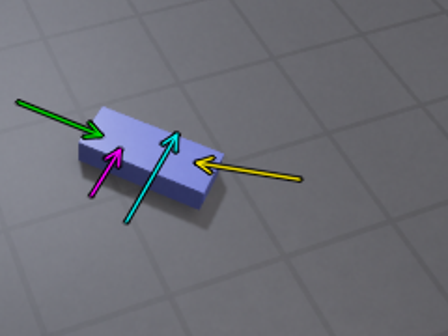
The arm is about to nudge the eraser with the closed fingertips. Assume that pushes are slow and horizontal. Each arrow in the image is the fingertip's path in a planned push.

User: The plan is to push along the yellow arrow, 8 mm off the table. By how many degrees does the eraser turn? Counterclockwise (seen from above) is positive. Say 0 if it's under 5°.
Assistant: 0

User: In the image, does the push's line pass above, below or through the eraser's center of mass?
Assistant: Through it

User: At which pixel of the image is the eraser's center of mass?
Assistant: (149, 157)

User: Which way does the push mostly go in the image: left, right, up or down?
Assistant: left
